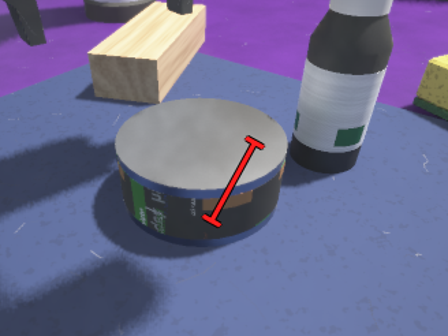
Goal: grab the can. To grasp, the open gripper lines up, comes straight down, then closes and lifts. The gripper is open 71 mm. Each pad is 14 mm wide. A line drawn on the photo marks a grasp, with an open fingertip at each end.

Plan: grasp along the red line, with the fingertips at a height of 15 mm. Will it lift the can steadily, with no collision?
No.
